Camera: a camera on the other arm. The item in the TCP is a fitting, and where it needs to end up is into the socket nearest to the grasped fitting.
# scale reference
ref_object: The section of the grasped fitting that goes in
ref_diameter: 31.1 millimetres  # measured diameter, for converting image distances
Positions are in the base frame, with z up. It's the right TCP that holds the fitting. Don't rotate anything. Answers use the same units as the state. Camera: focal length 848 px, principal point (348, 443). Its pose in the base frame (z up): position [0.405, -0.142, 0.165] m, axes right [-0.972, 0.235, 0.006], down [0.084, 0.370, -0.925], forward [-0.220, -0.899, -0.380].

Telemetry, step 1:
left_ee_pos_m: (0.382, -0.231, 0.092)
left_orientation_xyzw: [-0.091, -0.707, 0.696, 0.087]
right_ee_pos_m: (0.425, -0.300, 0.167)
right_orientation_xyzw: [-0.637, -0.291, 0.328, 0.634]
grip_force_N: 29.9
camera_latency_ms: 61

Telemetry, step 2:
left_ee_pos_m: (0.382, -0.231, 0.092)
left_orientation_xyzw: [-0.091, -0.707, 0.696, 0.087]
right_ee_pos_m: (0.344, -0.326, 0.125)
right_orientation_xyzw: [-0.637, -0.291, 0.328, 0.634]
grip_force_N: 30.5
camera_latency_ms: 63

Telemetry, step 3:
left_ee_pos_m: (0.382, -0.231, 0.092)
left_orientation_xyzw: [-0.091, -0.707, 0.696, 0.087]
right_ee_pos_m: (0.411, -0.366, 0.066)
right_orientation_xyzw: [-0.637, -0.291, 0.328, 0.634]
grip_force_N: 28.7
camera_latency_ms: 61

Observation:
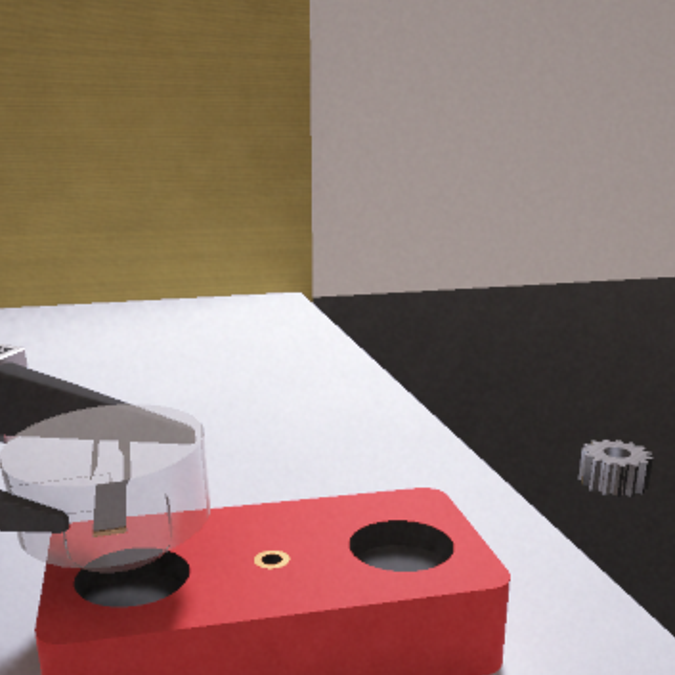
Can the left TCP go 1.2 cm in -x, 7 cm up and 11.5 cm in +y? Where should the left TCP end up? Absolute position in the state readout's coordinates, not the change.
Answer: (0.370, -0.116, 0.162)
